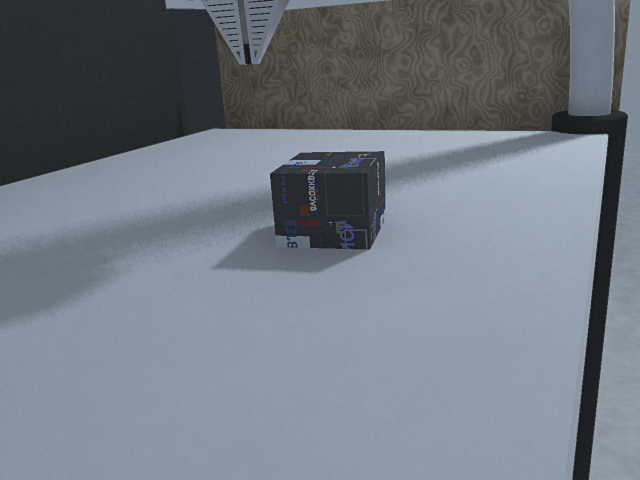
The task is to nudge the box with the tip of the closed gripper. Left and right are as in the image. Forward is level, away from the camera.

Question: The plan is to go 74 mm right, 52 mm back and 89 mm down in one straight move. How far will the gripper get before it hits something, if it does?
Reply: About 97 mm
